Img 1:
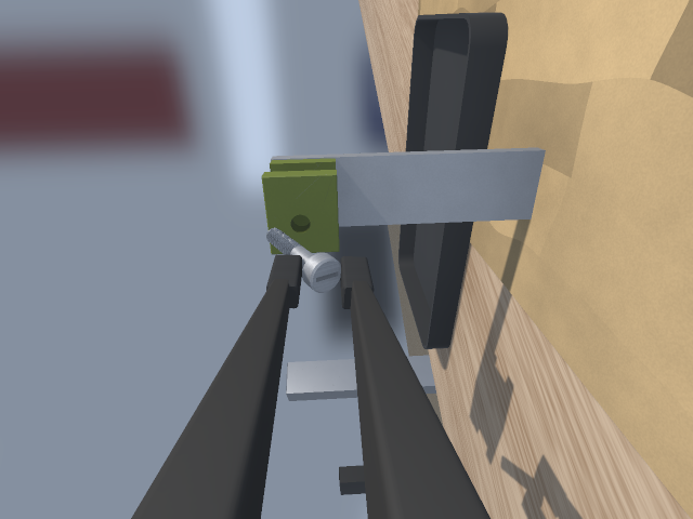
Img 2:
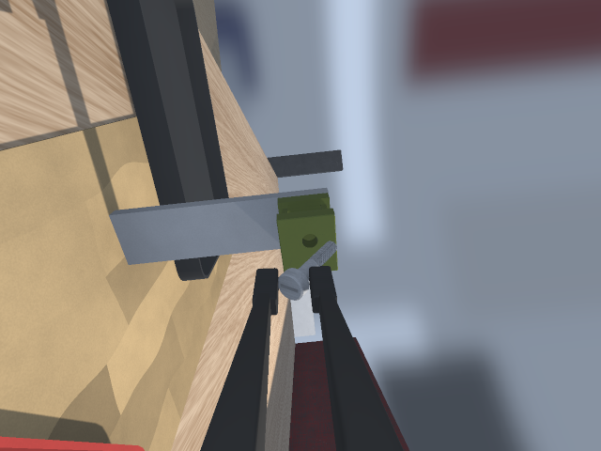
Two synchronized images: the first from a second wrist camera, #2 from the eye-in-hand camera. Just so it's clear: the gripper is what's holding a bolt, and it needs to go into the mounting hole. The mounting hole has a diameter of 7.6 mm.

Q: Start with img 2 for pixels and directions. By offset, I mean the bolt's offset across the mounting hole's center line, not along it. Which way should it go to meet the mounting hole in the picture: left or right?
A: Left
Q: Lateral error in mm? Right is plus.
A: 9.4 mm
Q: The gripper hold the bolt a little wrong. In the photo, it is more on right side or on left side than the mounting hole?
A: Right side
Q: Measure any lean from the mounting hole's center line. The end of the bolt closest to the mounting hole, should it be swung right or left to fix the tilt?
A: It should be swung left.
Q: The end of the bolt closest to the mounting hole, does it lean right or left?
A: It leans right.
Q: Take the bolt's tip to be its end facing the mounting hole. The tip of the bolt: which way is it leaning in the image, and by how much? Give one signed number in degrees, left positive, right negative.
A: -33°
